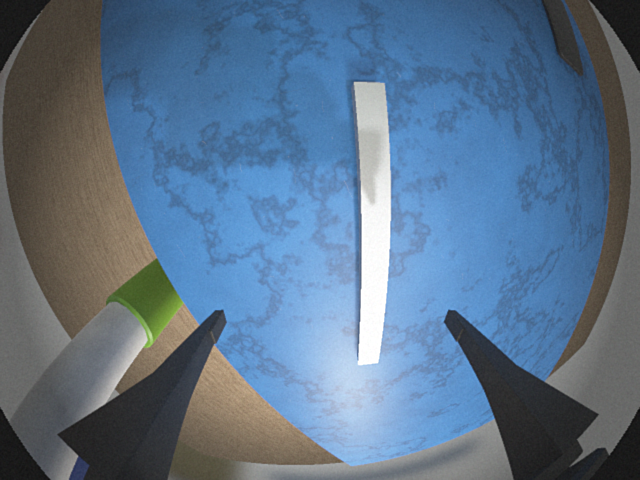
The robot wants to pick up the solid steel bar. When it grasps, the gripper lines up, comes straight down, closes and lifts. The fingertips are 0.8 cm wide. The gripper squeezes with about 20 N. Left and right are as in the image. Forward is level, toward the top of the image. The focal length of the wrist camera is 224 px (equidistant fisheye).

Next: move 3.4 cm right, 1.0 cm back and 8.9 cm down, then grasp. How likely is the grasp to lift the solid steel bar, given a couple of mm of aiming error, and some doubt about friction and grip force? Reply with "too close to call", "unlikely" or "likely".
likely

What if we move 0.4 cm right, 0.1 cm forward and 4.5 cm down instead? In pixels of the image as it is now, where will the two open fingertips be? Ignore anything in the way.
(256, 268) and (419, 269)

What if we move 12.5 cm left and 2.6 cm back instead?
(96, 317) and (202, 349)

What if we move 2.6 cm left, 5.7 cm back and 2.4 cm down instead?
(221, 352) and (370, 360)
